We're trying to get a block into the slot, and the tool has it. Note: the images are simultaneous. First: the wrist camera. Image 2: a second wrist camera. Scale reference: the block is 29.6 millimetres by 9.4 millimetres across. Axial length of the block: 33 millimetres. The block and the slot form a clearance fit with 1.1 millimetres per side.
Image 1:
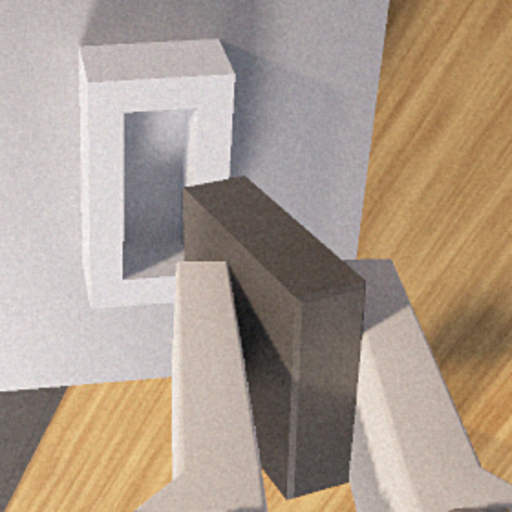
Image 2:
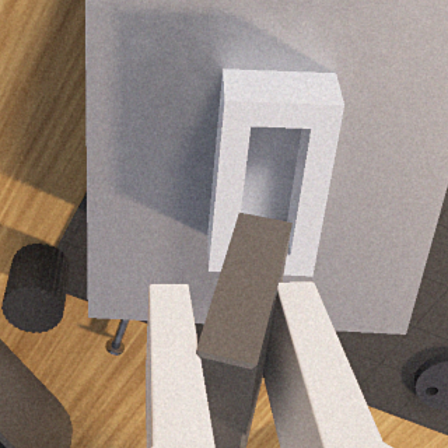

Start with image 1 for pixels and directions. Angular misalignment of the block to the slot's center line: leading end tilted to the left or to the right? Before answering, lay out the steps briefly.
Leading end at (211, 272)
30 mm back along its center line: (314, 382)
If it were straight, that would be at (258, 414)
The difference has a component of 62.4 px to the right
At about 8.12 px/mm, that's 62.4 / 8.12 = 7.7 mm
Its rear end leans asin(7.7 / 30) = 15° that way, so its leading end points to the left
So: left
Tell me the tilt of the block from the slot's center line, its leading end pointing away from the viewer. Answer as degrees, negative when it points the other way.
3
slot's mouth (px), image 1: (159, 197)
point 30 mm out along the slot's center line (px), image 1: (192, 311)
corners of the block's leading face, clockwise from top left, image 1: (185, 188), (238, 178), (235, 349), (186, 360)
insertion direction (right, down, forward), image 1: [-0.12, -0.53, 0.84]
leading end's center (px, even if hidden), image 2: (258, 272)
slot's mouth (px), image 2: (271, 194)
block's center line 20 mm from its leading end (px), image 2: (235, 354)
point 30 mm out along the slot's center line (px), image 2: (283, 291)
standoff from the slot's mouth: 23.3 mm
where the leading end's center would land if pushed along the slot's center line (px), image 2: (251, 199)
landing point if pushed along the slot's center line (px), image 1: (183, 187)
